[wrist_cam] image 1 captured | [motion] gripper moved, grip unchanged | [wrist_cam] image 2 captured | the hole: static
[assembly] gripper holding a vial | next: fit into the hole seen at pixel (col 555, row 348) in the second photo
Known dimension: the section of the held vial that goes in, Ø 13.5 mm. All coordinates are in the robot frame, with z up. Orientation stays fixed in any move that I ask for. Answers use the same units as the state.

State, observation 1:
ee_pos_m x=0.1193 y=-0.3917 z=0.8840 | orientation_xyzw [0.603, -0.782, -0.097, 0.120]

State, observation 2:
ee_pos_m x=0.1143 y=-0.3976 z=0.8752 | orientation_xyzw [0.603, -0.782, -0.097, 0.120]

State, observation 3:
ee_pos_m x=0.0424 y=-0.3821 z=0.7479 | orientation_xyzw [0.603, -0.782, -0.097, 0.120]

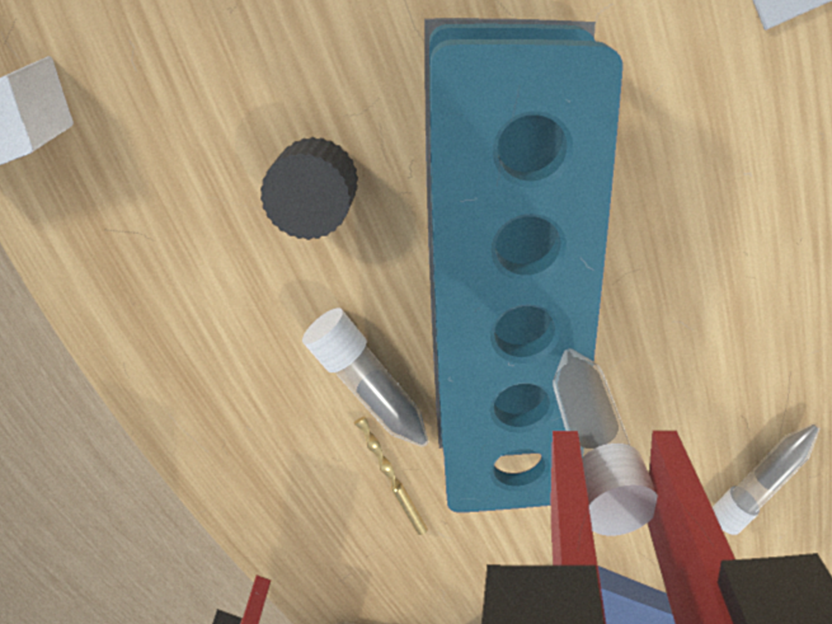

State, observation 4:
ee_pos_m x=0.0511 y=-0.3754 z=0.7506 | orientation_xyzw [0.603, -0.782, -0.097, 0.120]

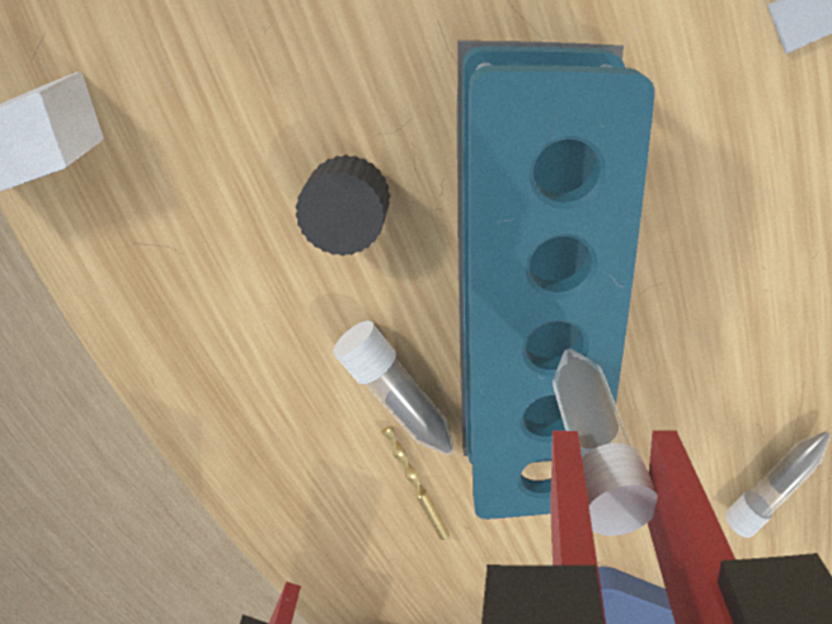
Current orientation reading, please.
[0.603, -0.782, -0.097, 0.120]
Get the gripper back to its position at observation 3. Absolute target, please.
x=0.0424 y=-0.3821 z=0.7479
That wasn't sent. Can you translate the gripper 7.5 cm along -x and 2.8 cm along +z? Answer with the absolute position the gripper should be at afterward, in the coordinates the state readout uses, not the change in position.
x=-0.0239 y=-0.3754 z=0.7786
